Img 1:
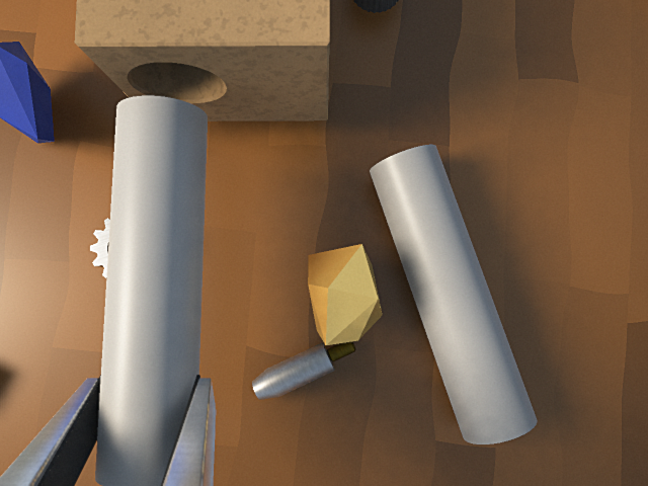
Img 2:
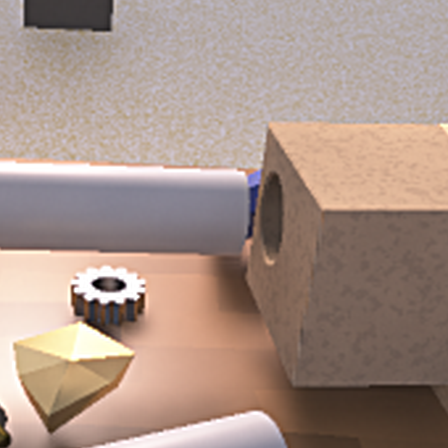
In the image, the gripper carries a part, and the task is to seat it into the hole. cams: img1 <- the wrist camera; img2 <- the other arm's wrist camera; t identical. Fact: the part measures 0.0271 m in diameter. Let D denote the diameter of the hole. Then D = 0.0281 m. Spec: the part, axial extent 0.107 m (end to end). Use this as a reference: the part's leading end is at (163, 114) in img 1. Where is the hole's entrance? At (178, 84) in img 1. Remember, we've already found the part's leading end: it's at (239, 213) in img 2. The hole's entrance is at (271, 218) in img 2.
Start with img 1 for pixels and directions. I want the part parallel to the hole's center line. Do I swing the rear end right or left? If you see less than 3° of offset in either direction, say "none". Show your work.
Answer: Tip at (163, 114)
50 mm back along its center line: (156, 273)
If it were straight, that would be at (158, 273)
The difference has a component of 2.3 px left
At about 3.5 px/mm, that's 2.3 / 3.5 = 0.7 mm
Its rear end leans asin(0.7 / 50) = 1° that way, so its tip points right
Final answer: none

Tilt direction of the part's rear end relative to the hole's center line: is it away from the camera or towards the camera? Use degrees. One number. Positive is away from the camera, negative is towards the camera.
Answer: -1
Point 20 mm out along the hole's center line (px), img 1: (176, 146)
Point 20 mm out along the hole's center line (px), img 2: (209, 218)
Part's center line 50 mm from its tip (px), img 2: (85, 208)
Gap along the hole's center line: 9.4 mm
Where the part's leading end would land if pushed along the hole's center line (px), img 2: (267, 213)
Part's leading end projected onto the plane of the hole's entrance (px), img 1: (164, 85)
